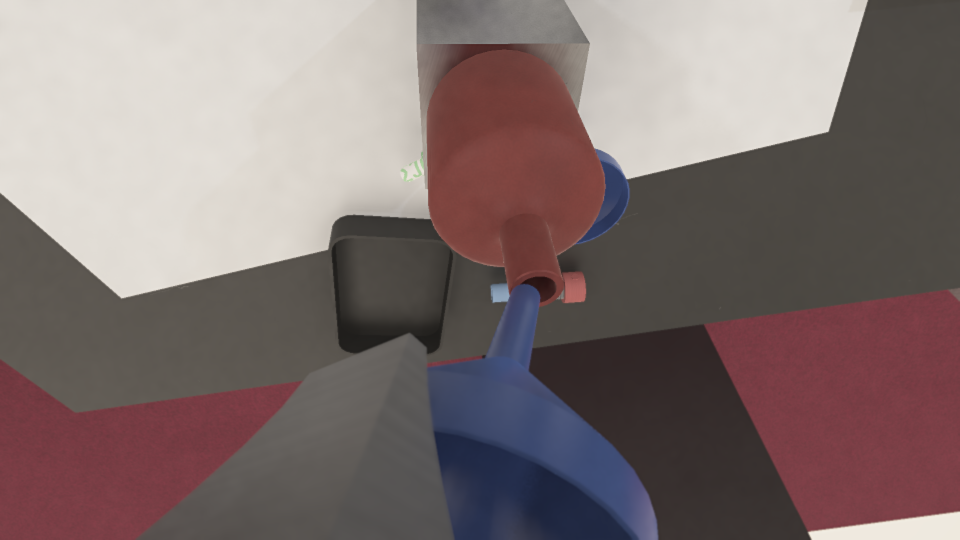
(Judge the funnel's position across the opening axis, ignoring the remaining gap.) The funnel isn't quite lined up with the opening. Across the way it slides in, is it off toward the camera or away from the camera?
toward

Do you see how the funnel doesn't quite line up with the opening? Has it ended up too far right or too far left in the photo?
It's ended up too far left.

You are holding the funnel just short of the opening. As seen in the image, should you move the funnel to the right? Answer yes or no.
Yes

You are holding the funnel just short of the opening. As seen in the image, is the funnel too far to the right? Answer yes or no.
No

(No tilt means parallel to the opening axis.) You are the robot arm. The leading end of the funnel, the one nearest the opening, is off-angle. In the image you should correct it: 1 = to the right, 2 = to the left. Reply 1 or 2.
2

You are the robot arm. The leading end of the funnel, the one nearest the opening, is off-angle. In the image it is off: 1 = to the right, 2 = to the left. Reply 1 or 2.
1

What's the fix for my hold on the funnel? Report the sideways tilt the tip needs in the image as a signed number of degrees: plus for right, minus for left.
-13°

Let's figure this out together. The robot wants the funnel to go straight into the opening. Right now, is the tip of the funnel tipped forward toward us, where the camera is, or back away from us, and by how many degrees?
Back away from us, 21 degrees.

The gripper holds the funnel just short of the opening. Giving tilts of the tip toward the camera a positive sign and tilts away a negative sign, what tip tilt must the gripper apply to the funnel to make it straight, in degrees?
+21°
